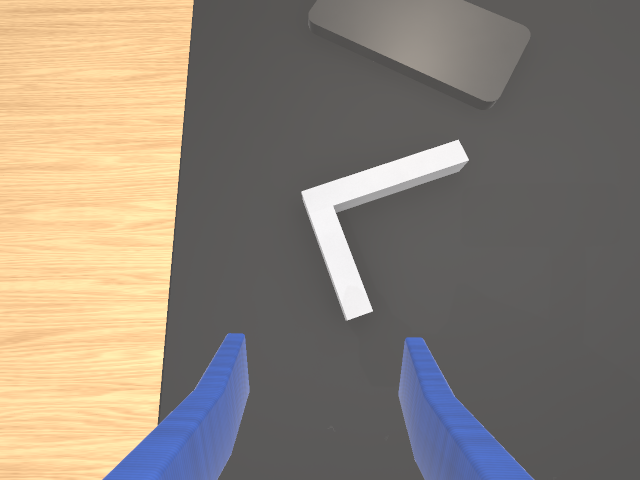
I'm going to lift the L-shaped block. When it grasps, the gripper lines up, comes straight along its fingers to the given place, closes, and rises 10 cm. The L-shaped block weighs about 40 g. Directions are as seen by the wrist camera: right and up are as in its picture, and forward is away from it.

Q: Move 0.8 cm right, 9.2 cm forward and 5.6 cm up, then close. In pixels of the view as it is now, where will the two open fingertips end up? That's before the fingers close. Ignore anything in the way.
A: (295, 212) and (377, 214)

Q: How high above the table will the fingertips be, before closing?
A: 2.3 cm

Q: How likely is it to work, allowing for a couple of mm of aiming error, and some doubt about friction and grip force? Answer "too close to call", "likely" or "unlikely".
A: unlikely

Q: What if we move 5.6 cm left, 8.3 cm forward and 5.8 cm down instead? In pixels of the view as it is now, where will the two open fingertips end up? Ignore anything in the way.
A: (179, 413) and (266, 415)

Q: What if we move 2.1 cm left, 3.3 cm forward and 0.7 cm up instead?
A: (214, 318) and (331, 321)

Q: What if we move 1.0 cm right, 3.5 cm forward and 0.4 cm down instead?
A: (289, 342) and (405, 345)

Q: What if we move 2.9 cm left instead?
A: (156, 364) and (309, 368)
